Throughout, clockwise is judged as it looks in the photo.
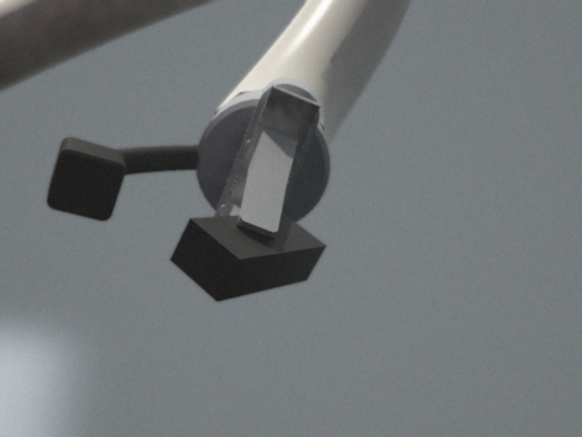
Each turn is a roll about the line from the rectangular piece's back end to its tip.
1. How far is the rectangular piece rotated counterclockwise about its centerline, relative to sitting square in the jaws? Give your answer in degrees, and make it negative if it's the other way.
-5
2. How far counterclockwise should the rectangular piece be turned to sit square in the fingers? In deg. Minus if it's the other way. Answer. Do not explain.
5
